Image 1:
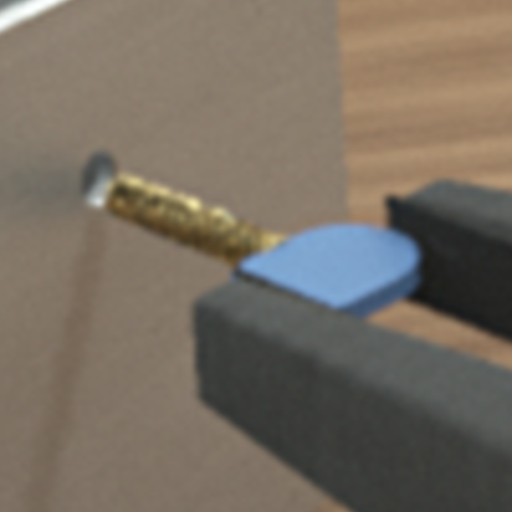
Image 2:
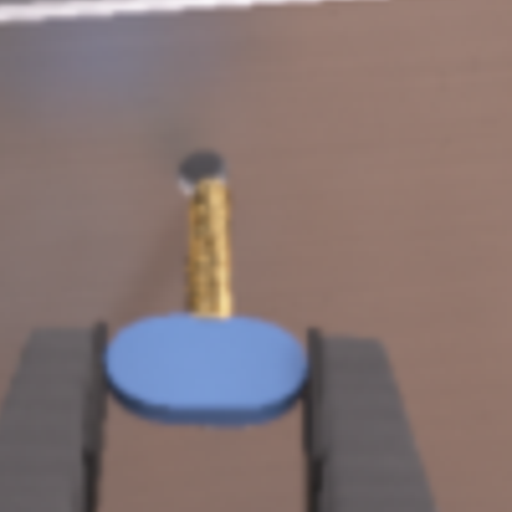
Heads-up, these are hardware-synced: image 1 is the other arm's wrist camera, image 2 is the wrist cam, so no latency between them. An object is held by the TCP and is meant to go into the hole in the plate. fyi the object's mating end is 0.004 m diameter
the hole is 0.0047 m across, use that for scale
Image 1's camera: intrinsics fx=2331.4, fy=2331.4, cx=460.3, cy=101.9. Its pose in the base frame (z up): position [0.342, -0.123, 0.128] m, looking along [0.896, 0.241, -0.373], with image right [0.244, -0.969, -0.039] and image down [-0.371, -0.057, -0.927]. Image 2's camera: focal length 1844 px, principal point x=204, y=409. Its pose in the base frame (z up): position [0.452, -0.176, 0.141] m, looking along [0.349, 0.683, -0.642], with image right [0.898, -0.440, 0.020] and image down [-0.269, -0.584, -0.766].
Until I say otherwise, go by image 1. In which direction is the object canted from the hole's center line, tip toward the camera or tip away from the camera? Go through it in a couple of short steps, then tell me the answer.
If it were straight, the object would be seen about 54° from end-on
It's seen about 45° from end-on
Its back end leans 54 - 45 = 9° toward the camera, so its tip points away from the camera
=> Away

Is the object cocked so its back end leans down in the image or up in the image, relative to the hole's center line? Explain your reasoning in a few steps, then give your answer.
Tip at x=119, y=195
30 mm back along its center line: x=361, y=294
If it were straight, that would be at x=406, y=256
The difference has a component of 46.3 px down in the image
At about 12.1 px/mm, that's 46.3 / 12.1 = 3.8 mm
Its back end leans asin(3.8 / 30) = 7° that way, so its tip points up in the image
=> Down
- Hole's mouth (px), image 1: x=98, y=177
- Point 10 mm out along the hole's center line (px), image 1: x=189, y=196
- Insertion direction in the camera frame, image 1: [-0.87, -0.15, 0.47]
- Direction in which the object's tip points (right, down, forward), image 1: [-0.75, -0.25, 0.61]
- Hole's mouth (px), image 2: x=202, y=172
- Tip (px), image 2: x=211, y=196
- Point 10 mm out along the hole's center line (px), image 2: x=223, y=230
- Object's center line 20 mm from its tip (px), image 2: x=207, y=327
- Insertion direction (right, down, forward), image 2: [-0.19, -0.63, 0.75]
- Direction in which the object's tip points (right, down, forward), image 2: [0.02, -0.66, 0.75]
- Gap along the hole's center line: 1.7 mm
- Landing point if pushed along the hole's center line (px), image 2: x=207, y=186
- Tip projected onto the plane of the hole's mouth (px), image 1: x=103, y=192

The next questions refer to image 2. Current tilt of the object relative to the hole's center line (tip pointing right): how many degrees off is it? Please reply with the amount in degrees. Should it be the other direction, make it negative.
+12

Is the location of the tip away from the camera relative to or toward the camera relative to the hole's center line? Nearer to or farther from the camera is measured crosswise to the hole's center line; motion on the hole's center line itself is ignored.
Away
